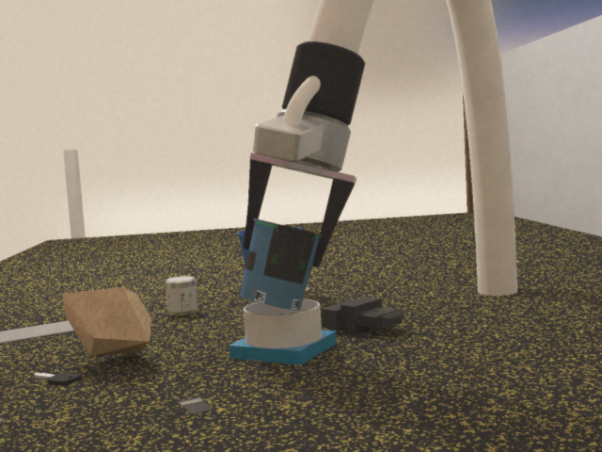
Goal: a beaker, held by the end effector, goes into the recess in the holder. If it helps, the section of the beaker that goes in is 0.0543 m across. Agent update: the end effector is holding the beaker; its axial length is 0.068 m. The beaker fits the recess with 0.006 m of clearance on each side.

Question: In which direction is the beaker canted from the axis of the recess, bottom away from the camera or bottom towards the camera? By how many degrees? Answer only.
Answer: towards, 6°
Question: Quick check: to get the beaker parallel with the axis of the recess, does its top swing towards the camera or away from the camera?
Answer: towards
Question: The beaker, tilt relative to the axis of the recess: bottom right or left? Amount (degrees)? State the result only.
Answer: left, 18°
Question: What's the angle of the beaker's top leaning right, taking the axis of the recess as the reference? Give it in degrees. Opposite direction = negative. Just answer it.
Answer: 18
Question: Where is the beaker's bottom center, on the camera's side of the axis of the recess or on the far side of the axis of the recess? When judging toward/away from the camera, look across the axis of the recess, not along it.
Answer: camera's side
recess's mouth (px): (281, 306)
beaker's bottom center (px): (269, 302)
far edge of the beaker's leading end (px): (269, 299)
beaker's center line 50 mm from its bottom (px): (283, 246)
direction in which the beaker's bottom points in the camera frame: [-0.24, 0.97, -0.02]
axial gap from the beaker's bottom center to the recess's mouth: 8.7 mm
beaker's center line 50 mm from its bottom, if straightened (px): (266, 245)
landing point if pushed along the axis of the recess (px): (270, 312)
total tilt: 19°
